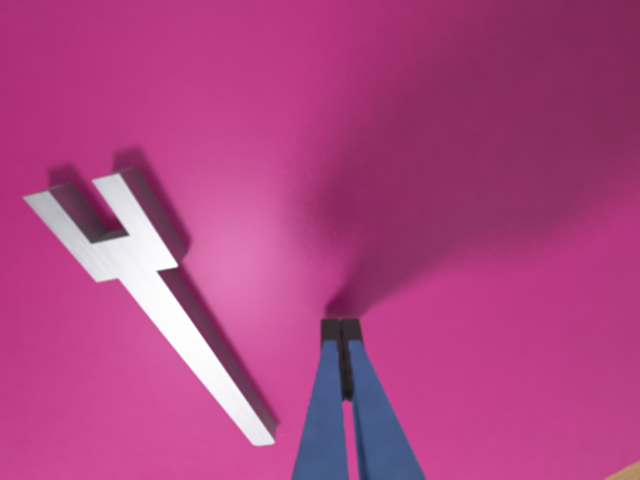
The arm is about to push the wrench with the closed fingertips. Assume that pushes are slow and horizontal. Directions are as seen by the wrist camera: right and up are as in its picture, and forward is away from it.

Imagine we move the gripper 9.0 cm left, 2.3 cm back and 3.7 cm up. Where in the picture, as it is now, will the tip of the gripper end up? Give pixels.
[85, 239]

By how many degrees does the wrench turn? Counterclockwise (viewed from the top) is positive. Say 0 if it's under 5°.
18

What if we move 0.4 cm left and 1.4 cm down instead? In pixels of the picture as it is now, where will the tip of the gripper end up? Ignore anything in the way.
[330, 356]

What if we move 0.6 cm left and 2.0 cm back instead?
[328, 343]
